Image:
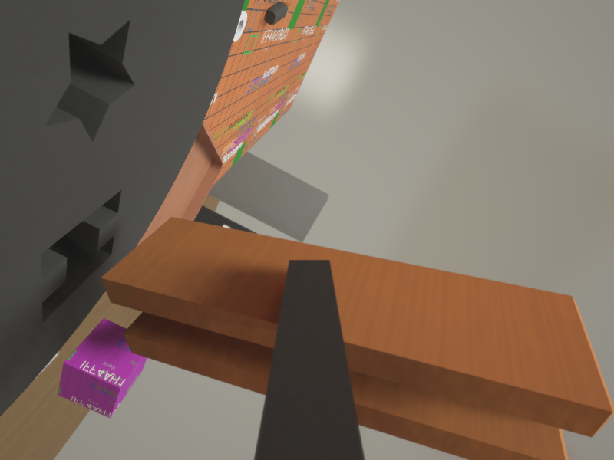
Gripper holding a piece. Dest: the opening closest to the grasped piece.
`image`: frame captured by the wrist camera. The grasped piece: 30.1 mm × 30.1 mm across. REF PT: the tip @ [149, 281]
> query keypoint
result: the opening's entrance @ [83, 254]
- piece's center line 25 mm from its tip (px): [220, 300]
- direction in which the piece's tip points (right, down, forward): [-0.95, -0.17, 0.26]
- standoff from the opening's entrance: 20.7 mm
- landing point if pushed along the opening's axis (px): [86, 251]
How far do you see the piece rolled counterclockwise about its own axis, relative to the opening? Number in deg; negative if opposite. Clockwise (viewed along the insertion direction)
0
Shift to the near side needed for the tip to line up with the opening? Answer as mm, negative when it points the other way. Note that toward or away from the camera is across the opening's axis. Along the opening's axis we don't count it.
0.8
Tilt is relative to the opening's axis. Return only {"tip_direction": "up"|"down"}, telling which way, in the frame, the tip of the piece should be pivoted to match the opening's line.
{"tip_direction": "up"}
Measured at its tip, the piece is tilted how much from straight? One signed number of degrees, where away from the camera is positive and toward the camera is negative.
+24°
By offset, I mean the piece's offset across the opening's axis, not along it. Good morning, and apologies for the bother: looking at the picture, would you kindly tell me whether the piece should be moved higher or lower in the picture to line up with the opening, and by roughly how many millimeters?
Lower, by 1.1 mm
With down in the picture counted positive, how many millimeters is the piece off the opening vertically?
-1.1 mm
